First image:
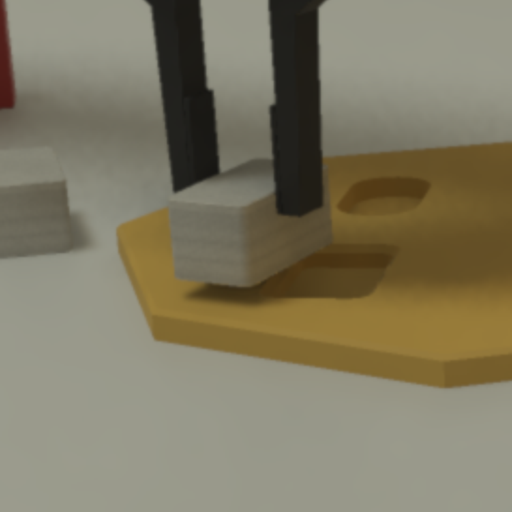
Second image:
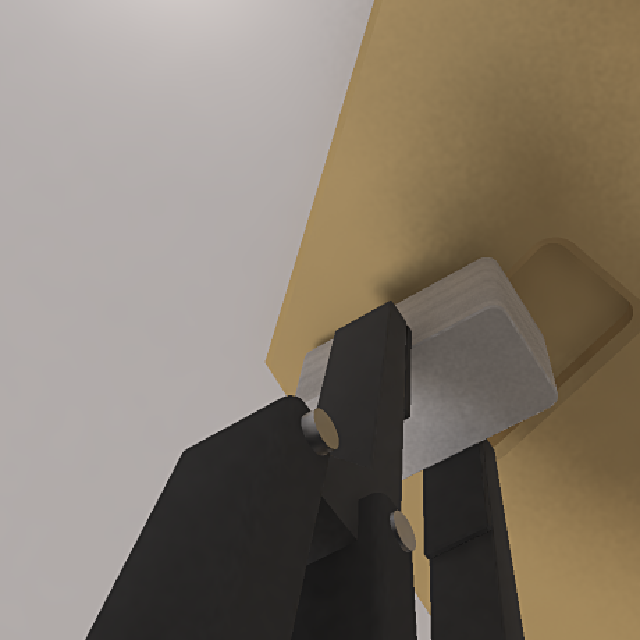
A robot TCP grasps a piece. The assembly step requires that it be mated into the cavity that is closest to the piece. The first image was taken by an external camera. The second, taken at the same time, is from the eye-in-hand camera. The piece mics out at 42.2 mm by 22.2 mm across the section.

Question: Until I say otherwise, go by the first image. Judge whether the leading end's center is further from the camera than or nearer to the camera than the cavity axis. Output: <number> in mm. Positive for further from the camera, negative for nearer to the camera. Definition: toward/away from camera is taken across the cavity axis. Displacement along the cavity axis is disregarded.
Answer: -5.0

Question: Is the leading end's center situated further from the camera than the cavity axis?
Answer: no

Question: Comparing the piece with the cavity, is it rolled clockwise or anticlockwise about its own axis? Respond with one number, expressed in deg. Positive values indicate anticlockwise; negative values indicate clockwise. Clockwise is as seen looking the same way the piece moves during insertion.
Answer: -17.7

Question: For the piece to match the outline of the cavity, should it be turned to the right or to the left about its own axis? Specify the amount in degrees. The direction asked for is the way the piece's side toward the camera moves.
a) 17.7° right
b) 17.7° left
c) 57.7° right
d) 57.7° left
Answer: a
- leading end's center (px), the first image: (256,260)
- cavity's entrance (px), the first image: (332,269)
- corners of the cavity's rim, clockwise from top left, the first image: (303,245), (395,246), (363,296), (264,295)
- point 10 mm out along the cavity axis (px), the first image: (329,231)
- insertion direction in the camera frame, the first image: [0.00, 0.94, 0.35]
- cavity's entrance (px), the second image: (518,356)
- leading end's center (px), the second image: (423,350)
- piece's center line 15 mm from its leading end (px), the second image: (422,392)
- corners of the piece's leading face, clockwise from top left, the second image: (299,356), (491,251), (548,344), (361,439)
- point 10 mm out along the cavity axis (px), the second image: (523,382)
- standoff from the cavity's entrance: 5.1 mm
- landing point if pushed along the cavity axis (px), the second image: (423,337)
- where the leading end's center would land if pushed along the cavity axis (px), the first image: (257,279)
